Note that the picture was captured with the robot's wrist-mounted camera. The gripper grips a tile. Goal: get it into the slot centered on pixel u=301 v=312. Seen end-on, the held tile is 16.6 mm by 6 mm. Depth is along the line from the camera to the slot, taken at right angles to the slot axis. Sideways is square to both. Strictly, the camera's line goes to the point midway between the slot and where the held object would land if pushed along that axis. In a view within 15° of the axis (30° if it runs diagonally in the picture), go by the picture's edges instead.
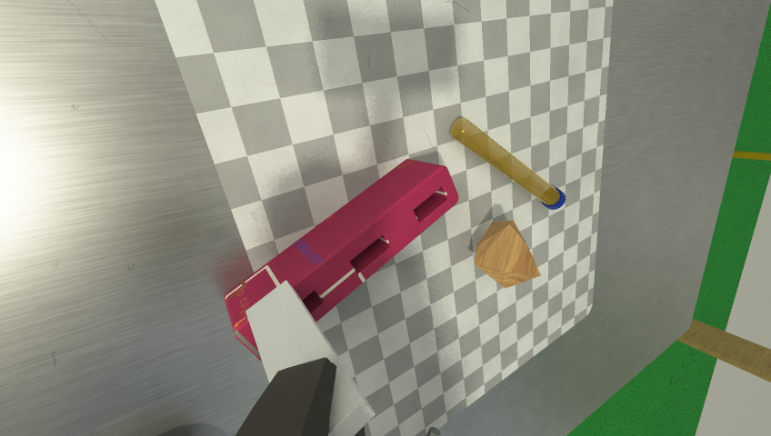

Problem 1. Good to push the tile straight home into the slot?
No. Move the tile 7.0 mm to the right and 15.6 mm further from the camera. Then slide it straight in.
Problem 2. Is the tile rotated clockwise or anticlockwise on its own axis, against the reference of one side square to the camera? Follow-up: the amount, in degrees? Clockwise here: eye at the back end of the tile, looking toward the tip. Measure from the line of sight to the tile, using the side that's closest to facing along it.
anticlockwise, 13°
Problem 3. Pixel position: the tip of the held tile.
[271, 300]
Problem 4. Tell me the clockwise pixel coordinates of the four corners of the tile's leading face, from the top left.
[245, 310], [286, 279], [295, 290], [255, 321]
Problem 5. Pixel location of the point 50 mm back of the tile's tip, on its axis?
[317, 394]
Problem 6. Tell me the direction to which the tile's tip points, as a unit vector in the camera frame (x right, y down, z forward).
[-0.50, -0.24, 0.83]
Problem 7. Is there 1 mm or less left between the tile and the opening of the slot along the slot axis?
no
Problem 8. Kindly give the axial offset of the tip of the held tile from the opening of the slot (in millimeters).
6.6 mm
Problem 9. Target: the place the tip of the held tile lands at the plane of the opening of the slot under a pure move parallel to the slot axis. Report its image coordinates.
[266, 292]
